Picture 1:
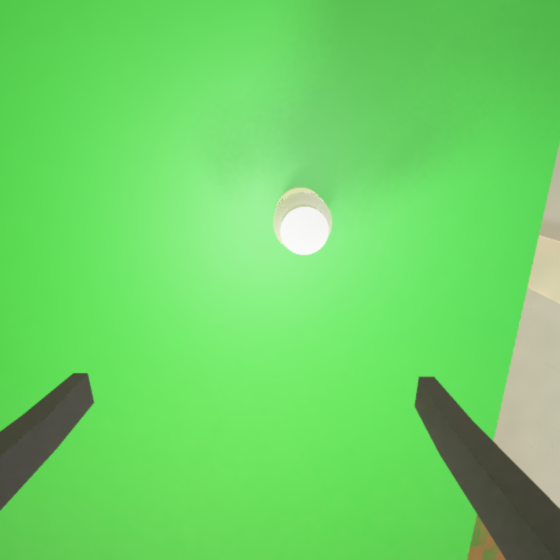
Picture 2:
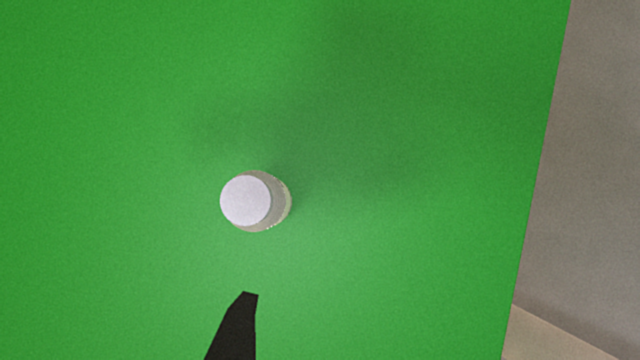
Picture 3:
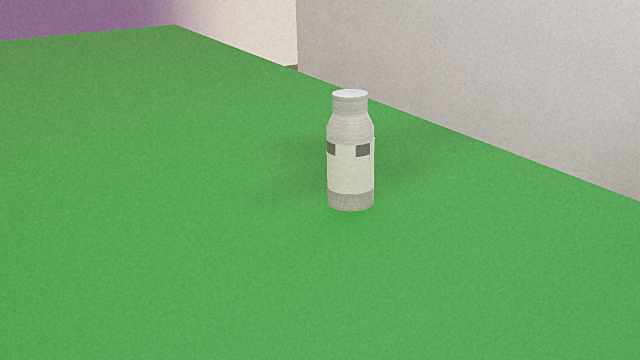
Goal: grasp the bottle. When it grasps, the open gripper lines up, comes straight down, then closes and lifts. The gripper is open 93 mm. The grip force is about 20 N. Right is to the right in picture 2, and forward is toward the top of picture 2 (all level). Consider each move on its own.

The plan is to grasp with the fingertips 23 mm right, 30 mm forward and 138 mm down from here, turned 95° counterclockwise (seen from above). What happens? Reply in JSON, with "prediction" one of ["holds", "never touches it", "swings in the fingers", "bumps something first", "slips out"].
{"prediction": "holds"}

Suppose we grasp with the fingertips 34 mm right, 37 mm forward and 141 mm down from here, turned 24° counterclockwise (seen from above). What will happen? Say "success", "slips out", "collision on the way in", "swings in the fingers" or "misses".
slips out

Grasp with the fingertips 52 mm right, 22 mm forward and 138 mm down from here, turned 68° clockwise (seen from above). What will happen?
The fingers miss it, and close on air.
